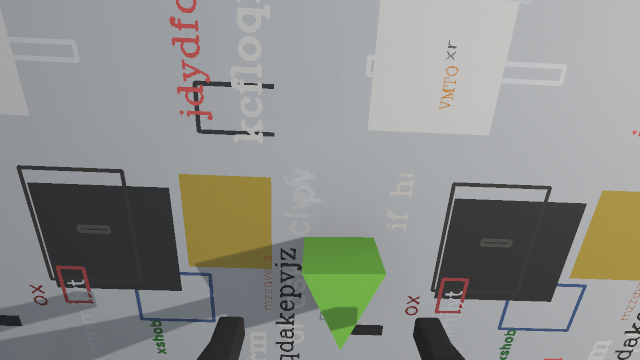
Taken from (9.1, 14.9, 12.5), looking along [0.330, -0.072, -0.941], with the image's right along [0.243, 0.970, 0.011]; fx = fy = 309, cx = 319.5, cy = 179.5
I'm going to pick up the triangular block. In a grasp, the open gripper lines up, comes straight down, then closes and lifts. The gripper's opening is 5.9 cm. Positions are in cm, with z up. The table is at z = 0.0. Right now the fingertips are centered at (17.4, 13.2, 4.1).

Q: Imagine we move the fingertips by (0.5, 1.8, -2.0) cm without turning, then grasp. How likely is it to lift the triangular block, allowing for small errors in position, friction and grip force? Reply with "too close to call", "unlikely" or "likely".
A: likely

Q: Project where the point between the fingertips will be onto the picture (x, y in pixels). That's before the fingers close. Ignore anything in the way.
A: (374, 288)

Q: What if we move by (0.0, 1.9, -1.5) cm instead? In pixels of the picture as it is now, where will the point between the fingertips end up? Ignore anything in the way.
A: (374, 286)

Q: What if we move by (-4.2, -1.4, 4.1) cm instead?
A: (212, 340)

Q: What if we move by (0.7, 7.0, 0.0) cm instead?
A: (535, 301)
